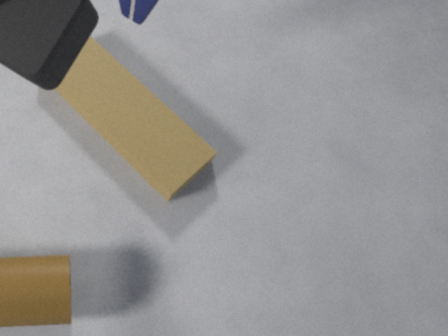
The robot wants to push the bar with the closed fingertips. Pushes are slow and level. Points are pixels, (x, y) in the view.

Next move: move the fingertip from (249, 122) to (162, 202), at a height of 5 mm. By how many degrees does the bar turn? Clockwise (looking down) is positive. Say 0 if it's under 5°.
32
